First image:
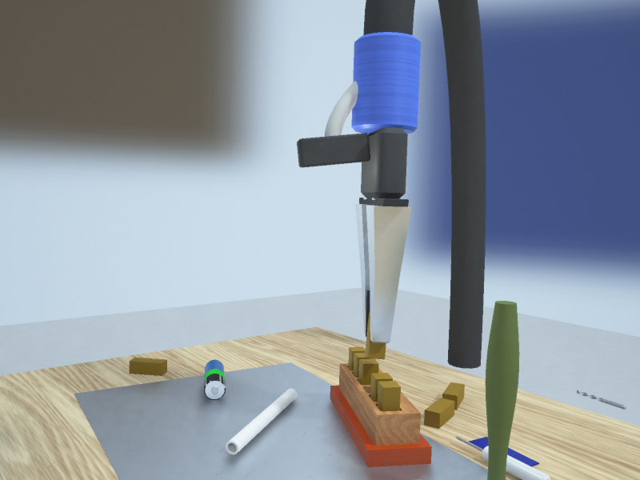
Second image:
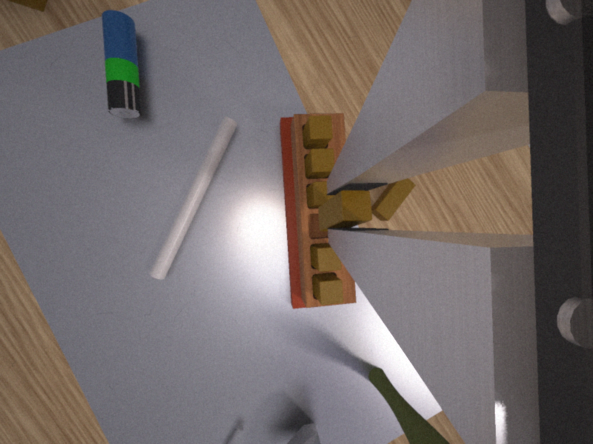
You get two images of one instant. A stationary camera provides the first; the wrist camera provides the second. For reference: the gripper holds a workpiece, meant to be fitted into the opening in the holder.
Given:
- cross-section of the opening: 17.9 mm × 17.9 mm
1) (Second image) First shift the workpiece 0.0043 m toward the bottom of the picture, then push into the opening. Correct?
Not yet. Tilt the workpiece's back end 5° to the left and 9° toward the bottom of the picture, pivoting on its leading end. Twist it 2° anticlockwise, as seen from its back end. Then make that move, and guide it straight in.
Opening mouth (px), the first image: (374, 389)
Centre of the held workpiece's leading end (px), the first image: (374, 357)
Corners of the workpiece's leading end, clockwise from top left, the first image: (364, 356), (380, 357), (385, 359), (368, 358)
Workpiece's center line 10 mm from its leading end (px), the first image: (375, 346)
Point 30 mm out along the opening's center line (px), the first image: (375, 355)
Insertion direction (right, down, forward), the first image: [-0.03, 1.00, 0.08]
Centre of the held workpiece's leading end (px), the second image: (330, 219)
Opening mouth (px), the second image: (321, 225)
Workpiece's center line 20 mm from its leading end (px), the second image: (342, 212)
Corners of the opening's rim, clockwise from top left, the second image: (307, 213), (332, 212), (334, 237), (309, 239)
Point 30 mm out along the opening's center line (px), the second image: (331, 226)
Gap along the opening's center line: 0.0269 m
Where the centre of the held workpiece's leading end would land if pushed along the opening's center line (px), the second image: (321, 219)
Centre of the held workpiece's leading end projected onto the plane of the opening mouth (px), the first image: (373, 387)
